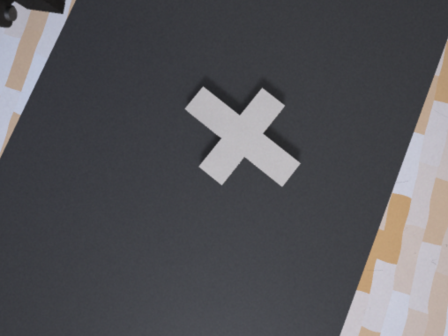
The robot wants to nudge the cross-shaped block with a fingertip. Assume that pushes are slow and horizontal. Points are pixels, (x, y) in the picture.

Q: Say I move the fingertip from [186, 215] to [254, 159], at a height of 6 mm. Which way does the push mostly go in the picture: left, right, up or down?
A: right

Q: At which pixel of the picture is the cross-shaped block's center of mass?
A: [242, 136]

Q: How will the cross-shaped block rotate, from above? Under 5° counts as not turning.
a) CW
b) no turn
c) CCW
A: c
